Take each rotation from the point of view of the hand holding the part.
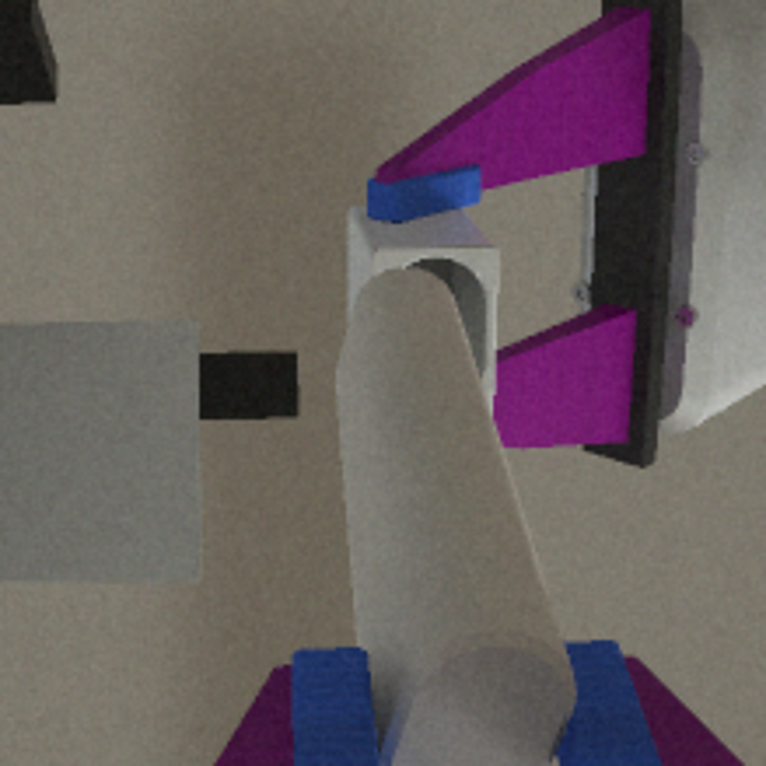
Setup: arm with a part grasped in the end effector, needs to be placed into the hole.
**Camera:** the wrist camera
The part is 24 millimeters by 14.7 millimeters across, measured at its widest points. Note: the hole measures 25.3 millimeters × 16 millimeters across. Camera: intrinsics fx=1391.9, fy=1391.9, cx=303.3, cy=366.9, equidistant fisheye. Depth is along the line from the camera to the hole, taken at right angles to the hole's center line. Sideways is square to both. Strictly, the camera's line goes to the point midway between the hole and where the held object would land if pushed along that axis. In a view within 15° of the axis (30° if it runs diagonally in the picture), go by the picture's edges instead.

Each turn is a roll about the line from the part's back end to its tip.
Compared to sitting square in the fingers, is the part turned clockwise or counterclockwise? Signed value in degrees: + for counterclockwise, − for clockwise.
-14

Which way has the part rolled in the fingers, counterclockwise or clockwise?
Clockwise
